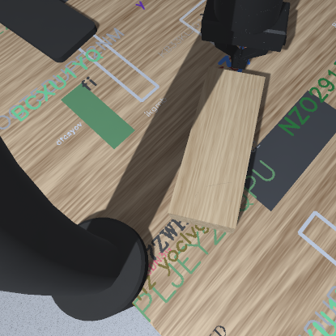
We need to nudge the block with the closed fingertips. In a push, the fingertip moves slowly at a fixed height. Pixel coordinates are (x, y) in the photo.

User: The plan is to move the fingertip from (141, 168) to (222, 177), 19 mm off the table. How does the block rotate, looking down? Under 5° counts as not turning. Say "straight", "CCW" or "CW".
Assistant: CCW
